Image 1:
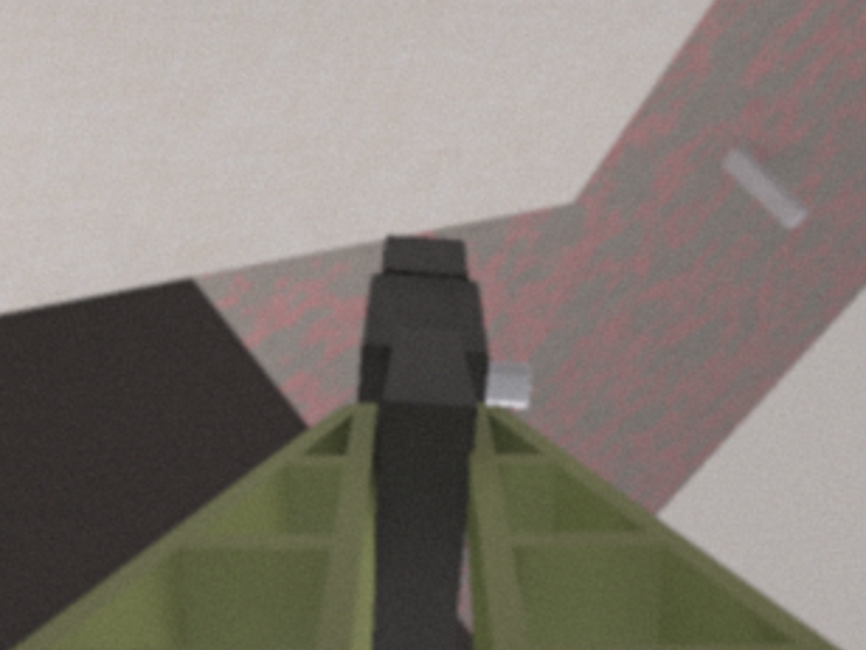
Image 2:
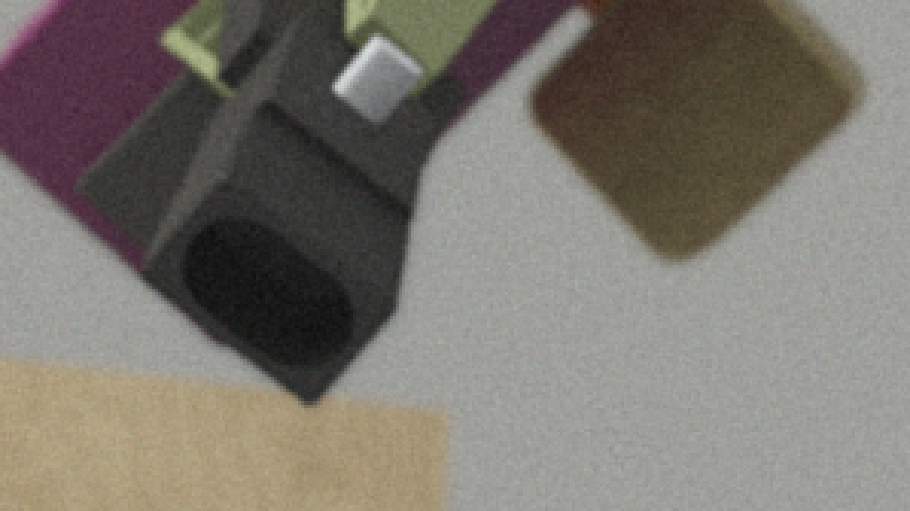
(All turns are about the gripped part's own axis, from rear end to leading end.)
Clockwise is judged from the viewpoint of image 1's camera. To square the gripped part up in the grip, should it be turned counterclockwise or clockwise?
Counterclockwise
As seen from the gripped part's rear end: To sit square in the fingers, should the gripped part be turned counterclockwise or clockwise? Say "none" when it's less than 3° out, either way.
Counterclockwise
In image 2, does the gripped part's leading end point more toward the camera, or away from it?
Toward
